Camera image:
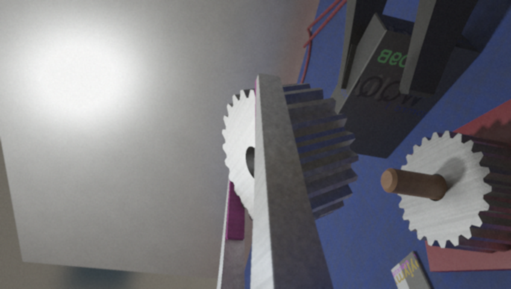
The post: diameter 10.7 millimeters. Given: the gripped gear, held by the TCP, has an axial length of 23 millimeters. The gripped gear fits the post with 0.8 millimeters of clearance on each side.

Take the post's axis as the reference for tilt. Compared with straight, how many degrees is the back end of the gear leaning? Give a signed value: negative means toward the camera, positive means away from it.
-21°
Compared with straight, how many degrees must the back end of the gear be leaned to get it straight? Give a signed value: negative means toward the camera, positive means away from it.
+21°
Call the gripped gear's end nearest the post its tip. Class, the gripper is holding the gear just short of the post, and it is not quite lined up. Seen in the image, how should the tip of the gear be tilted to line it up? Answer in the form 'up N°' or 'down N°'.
down 20°
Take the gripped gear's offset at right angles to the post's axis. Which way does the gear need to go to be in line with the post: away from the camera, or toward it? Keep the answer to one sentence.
It needs to go away from the camera.
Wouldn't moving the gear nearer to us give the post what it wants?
No
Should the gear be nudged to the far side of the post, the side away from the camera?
Yes
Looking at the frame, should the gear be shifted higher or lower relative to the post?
Lower
